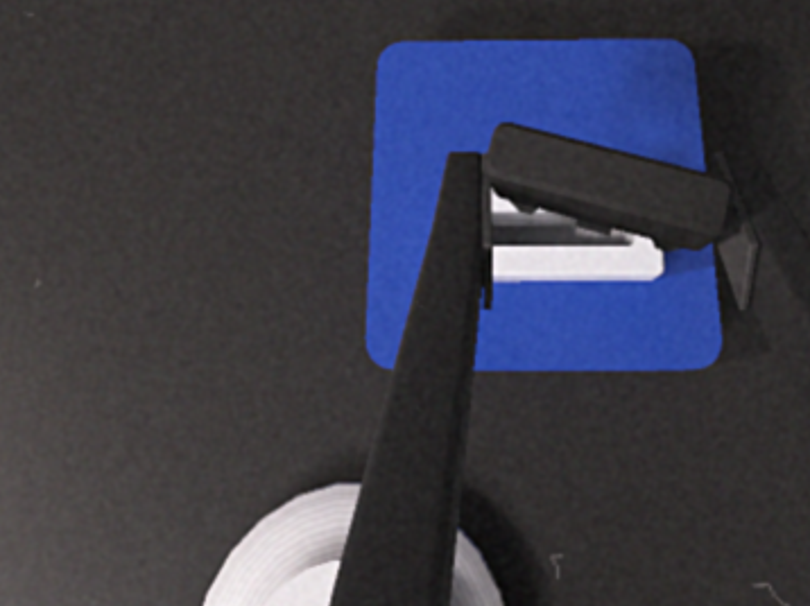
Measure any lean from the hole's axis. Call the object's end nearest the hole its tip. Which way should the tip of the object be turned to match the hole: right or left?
Left
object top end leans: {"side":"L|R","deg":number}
{"side":"L","deg":3}
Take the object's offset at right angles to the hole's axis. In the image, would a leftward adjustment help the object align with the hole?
Yes
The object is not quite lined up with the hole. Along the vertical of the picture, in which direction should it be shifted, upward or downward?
Upward
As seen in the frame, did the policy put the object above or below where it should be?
Below
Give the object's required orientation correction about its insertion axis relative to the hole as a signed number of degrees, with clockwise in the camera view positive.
-16°
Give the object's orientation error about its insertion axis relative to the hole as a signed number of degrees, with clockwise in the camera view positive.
16°
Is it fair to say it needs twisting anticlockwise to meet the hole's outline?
Yes
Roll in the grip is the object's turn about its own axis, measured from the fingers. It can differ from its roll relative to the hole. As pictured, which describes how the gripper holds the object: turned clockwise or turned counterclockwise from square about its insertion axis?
It's held turned clockwise from square.
